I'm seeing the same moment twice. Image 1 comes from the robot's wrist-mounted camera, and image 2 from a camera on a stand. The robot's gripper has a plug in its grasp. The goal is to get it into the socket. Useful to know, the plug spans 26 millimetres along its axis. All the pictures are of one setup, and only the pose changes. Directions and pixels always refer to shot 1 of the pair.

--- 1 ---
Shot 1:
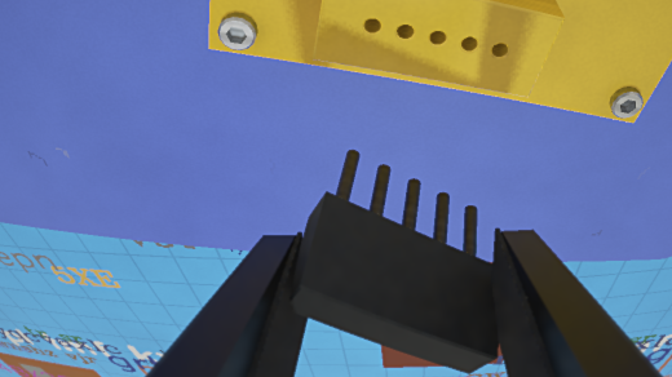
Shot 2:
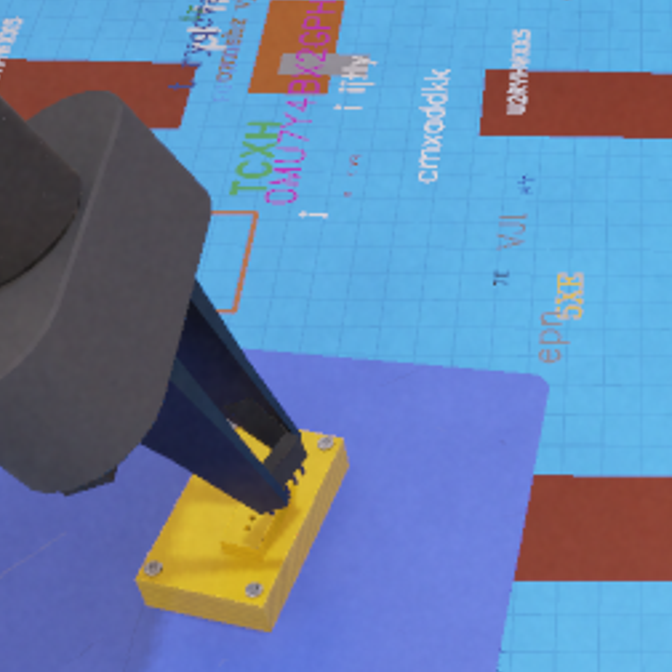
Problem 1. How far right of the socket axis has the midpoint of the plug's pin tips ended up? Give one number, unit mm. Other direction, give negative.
-5.4
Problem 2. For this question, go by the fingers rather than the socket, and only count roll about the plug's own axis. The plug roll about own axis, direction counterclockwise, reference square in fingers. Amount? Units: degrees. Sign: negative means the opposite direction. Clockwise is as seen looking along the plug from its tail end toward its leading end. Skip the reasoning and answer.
-29.4
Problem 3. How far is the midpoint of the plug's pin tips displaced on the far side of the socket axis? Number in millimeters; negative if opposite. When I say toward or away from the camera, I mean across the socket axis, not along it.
14.8
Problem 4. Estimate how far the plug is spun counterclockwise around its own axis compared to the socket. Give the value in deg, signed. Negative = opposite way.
-15.5
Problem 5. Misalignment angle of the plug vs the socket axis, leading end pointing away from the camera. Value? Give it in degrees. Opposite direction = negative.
3.1
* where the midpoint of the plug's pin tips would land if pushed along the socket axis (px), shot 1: [410, 114]
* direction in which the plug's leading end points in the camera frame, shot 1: [0.14, -0.64, 0.75]

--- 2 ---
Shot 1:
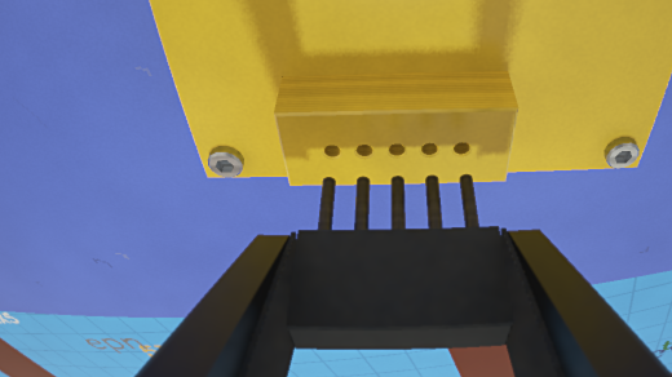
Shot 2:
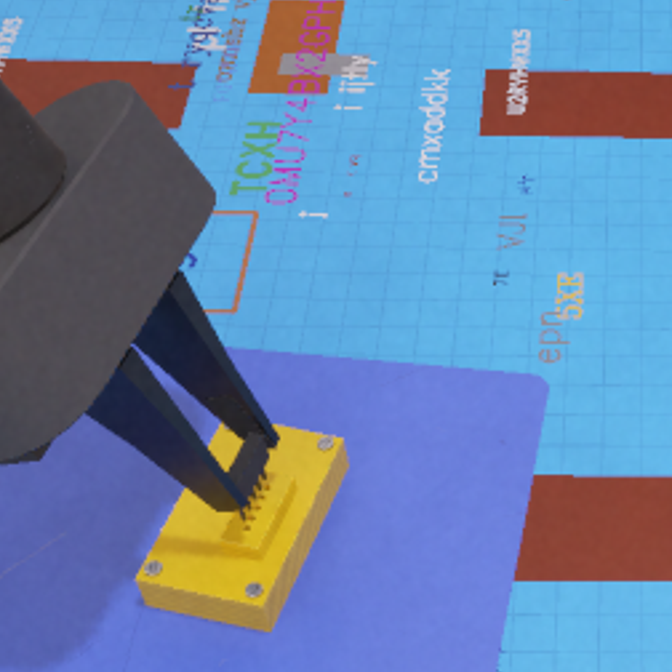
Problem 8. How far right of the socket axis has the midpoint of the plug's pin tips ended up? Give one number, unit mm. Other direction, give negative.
0.0
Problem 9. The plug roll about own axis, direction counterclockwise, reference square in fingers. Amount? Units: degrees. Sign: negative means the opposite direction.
0.0
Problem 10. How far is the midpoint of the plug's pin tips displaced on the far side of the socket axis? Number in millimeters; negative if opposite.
0.0
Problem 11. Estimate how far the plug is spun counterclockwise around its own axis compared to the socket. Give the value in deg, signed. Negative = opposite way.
0.0
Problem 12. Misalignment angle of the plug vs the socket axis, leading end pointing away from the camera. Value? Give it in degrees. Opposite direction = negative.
0.0
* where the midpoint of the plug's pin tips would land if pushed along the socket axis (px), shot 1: [397, 151]
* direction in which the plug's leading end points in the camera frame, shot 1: [0.01, -0.68, 0.74]

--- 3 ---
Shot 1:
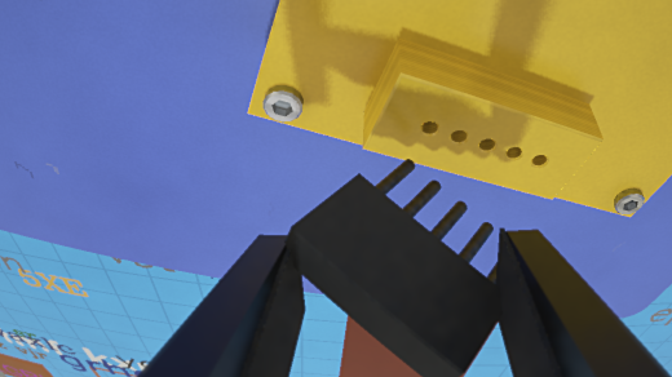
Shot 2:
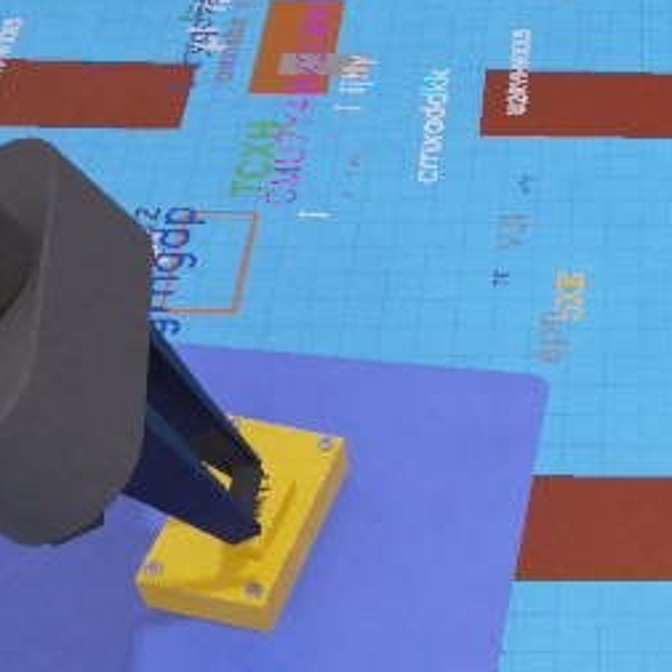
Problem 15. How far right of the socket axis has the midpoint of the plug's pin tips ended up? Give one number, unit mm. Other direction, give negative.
-5.4
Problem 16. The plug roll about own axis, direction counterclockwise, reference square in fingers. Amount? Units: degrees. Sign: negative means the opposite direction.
-28.0
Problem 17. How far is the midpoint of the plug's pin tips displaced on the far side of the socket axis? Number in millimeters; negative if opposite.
2.0
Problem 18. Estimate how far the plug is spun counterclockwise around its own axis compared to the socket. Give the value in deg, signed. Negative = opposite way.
-0.7
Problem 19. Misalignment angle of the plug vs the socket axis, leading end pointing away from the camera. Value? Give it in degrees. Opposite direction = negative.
22.1
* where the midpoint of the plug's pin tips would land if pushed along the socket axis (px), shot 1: [455, 160]
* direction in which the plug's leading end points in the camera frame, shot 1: [0.54, -0.39, 0.75]

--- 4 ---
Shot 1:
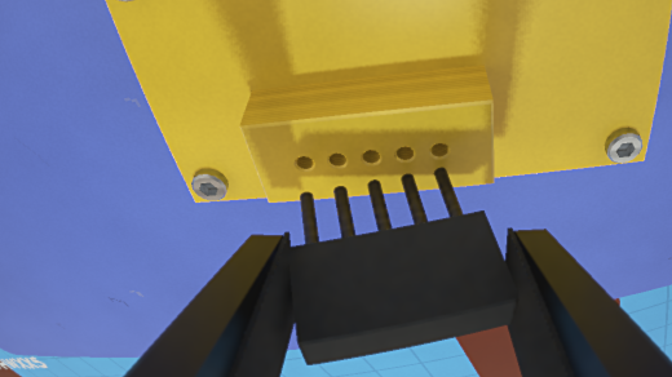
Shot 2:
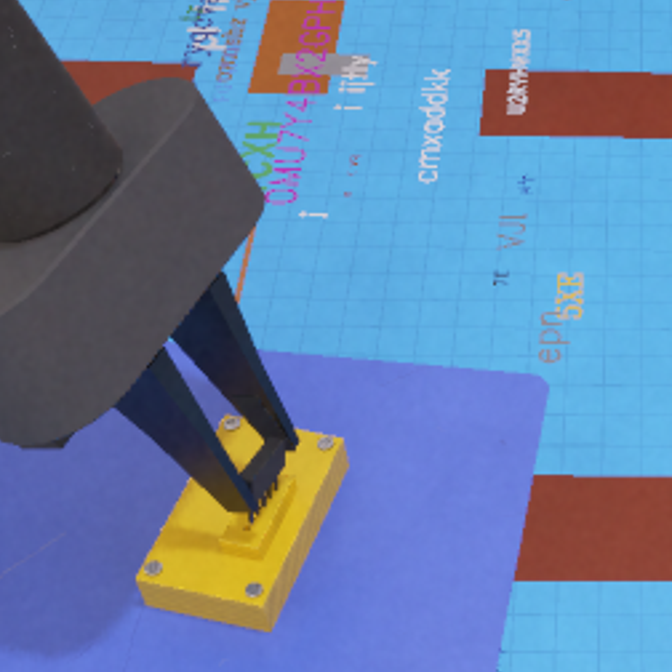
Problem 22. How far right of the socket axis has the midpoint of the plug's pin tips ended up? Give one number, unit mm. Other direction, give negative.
0.6
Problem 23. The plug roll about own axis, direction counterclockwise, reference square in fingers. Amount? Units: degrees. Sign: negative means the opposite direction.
2.1
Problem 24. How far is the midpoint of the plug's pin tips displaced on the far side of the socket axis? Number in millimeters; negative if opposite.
3.2
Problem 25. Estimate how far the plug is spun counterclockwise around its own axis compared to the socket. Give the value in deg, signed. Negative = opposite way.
-3.8
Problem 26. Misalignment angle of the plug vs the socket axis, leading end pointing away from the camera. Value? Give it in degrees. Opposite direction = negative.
-0.8
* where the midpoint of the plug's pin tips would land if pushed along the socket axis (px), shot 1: [374, 173]
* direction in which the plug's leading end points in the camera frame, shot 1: [-0.18, -0.63, 0.76]
